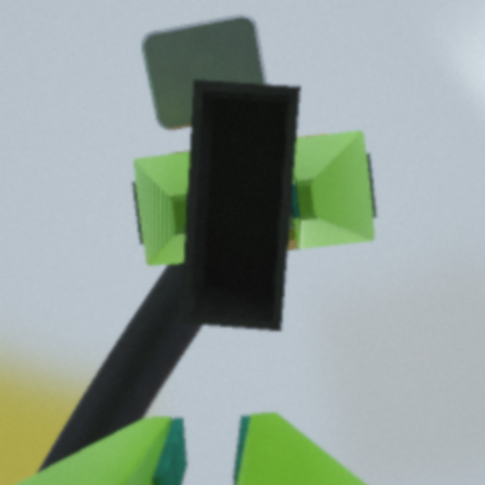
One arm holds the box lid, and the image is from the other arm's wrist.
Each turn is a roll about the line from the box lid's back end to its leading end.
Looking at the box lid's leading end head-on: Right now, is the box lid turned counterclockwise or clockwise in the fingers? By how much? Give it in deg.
clockwise, 11 degrees
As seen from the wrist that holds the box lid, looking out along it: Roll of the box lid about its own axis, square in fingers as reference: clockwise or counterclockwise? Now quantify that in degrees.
counterclockwise, 11 degrees
